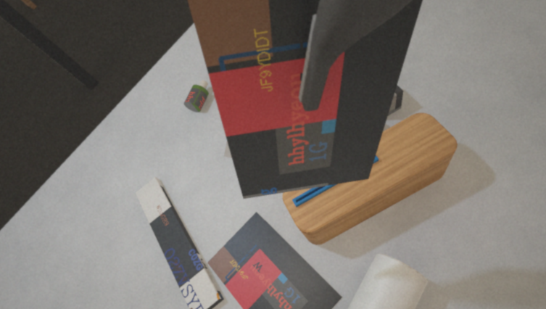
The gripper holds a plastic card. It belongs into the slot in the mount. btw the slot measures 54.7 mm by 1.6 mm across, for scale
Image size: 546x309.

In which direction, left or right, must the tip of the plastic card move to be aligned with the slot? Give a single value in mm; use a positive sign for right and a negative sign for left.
15.1
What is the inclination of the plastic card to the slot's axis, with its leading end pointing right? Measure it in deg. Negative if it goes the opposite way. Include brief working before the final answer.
Leading end at [305, 188]
50 mm back along its center line: [307, 95]
If it were straight, that would be at [273, 125]
The difference has a component of 42.4 px right
At about 3.46 px/mm, that's 42.4 / 3.46 = 12.3 mm
Its tail end leans asin(12.3 / 50) = 14° that way, so its leading end points left
So: -14
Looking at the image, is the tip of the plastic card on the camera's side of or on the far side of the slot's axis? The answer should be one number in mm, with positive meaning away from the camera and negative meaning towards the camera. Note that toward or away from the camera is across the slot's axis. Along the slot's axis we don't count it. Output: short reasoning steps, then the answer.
Leading end at [305, 188], slot at [334, 179]
Gap along the axis ≈ 56.4 mm
Pushed straight in, it lands at [323, 223]
Its miss has a component of 38.5 px towards the camera
Scale that way ≈ 1.59 px/mm
Offset = 38.5 / 1.59 = 24.2 mm
So: -24.2
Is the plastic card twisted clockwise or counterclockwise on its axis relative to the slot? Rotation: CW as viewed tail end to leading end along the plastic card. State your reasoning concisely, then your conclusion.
Across its leading end, its midline runs from [246, 197] to [364, 179]
Matched to the slot, that would run from [250, 211] to [357, 166]
So it's rolled about 16° clockwise
So: Clockwise
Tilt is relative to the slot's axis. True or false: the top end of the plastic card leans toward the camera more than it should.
False
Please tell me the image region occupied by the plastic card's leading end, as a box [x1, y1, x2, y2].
[246, 178, 365, 198]
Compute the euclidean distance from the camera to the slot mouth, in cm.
19.3 cm
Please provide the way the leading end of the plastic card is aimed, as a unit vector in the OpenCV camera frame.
[0.10, 0.61, 0.79]
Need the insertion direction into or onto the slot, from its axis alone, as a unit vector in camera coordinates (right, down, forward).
[0.31, 0.42, 0.85]
